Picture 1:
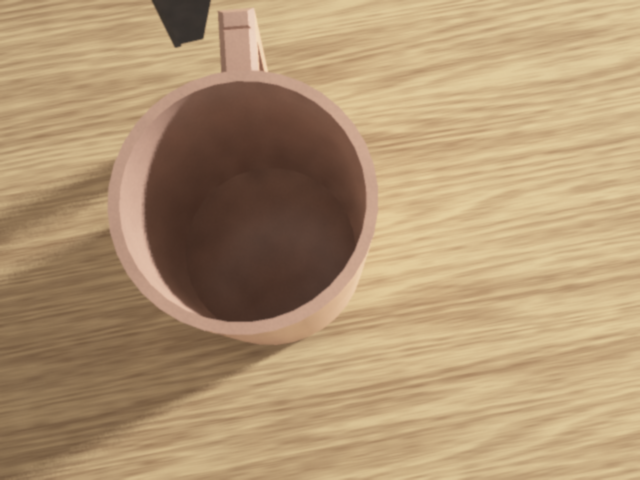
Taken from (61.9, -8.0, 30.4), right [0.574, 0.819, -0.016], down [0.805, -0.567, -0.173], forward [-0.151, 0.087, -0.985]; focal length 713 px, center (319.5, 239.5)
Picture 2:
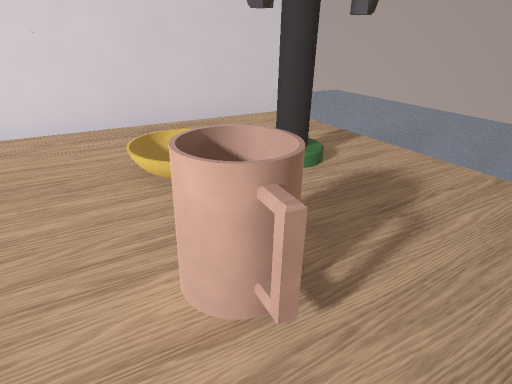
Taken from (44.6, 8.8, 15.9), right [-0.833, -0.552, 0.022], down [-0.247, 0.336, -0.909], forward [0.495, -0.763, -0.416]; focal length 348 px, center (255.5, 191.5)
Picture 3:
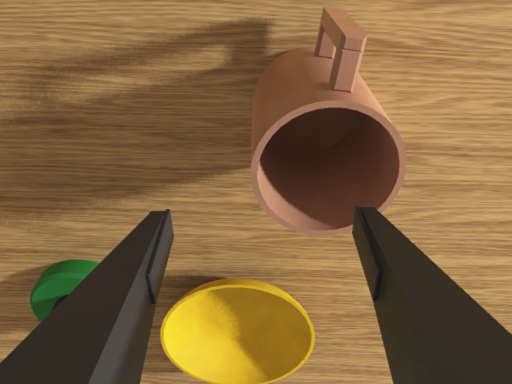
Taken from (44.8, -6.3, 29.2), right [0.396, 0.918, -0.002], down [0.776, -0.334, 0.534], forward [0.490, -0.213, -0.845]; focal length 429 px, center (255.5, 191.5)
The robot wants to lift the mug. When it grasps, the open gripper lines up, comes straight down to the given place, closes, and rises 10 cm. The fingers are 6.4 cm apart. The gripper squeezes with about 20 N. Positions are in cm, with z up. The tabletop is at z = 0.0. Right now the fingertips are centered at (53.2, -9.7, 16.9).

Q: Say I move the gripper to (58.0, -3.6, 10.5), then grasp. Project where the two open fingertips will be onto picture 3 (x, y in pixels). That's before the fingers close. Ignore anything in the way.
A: (345, 179) and (472, 177)

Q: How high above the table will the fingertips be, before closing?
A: 10.5 cm

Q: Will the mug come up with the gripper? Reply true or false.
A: false

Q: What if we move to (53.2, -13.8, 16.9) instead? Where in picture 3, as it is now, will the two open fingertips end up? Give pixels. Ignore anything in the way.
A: (76, 257) and (246, 254)

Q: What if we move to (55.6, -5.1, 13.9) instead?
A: (307, 188) and (460, 185)

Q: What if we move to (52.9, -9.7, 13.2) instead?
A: (184, 164) and (335, 161)

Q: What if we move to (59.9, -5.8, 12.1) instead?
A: (320, 240) and (447, 238)

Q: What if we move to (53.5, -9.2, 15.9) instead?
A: (192, 209) and (362, 205)
